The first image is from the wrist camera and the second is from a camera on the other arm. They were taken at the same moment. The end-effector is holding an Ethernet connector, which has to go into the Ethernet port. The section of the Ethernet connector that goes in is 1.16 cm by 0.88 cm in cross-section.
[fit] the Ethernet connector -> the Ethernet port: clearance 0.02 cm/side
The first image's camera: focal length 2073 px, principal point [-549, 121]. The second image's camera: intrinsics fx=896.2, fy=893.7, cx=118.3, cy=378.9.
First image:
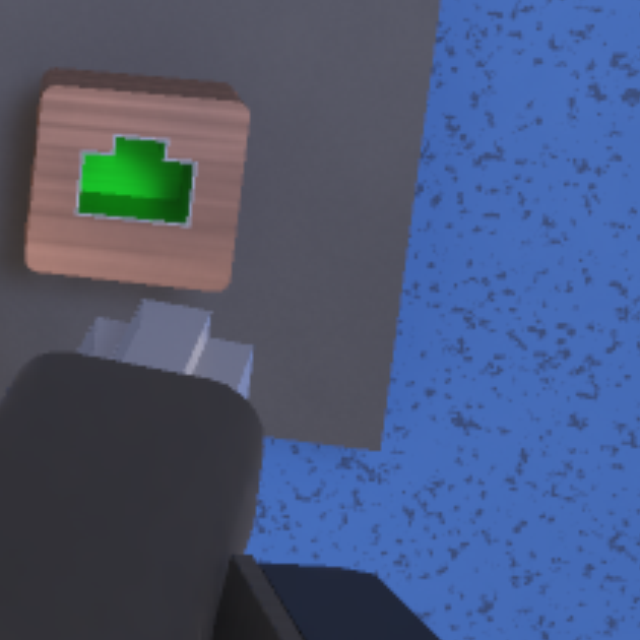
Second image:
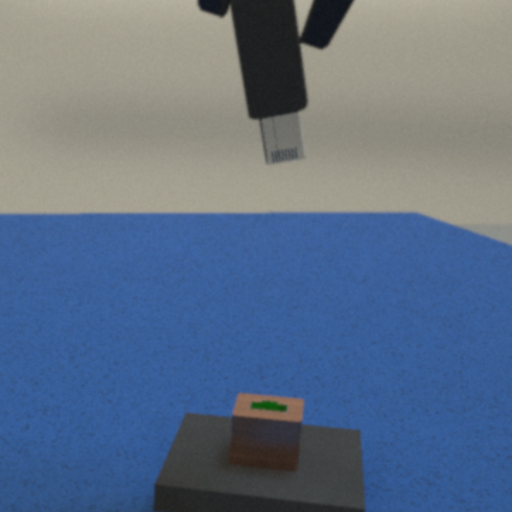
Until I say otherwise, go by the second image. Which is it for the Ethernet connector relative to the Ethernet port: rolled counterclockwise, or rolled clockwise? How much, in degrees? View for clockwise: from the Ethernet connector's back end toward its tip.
0.0°

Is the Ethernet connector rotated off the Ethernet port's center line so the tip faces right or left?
right

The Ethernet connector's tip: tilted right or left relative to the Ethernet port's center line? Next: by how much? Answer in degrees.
right, 12.8°

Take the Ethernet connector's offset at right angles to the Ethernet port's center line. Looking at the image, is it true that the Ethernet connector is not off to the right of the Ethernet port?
Yes

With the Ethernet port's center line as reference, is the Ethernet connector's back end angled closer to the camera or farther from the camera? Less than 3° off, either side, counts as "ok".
closer
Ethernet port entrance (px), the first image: [135, 188]
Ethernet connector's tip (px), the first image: [170, 368]
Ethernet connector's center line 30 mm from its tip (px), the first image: [84, 553]
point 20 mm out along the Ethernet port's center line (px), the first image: [144, 220]
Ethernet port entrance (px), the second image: [268, 406]
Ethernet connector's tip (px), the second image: [286, 159]
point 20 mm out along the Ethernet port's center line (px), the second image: [273, 350]
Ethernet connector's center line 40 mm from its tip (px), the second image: [265, 23]
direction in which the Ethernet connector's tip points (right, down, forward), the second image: [0.23, 0.86, 0.45]
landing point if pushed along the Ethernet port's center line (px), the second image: [266, 406]
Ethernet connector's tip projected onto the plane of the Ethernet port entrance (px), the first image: [126, 187]

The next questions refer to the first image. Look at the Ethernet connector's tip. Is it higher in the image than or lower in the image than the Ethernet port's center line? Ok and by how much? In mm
0.0 mm

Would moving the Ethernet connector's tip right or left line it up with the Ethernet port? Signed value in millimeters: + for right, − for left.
0.9

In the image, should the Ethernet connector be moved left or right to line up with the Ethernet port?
Right
